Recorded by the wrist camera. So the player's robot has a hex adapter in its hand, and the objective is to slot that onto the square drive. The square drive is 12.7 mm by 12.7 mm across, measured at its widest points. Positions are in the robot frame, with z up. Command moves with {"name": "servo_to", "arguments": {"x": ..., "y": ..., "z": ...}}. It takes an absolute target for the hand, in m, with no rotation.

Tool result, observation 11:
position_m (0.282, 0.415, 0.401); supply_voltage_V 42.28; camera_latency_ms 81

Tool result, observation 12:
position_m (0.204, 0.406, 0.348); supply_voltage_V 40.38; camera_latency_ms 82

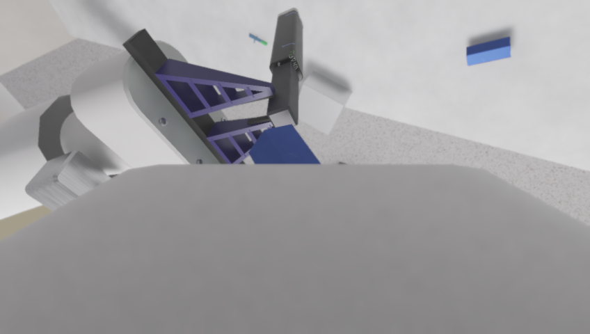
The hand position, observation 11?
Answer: (0.282, 0.415, 0.401)
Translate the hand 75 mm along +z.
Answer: {"name": "servo_to", "arguments": {"x": 0.204, "y": 0.406, "z": 0.423}}
